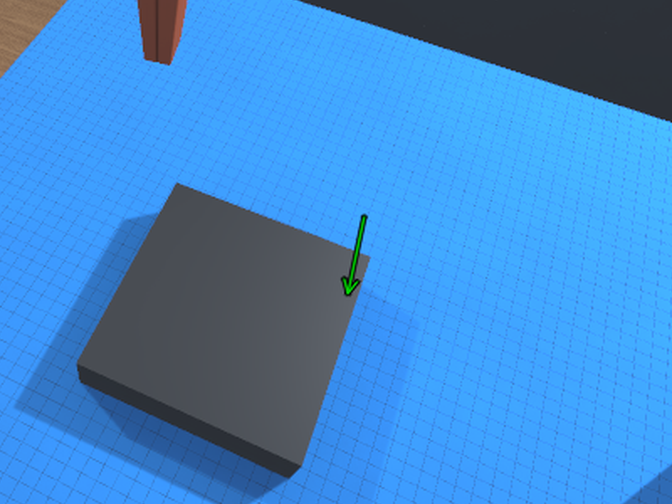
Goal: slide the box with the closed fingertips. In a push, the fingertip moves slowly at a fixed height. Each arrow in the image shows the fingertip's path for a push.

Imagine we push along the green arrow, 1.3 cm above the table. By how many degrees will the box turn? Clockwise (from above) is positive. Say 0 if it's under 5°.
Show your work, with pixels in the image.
The push goes from [364, 216] to [347, 293].
In the image, it goes mostly down.
The center of mass is at [228, 318].
The push's line passes right of the center of mass.
Pushing down, right of the center of mass, turns it clockwise.
Answer: 14
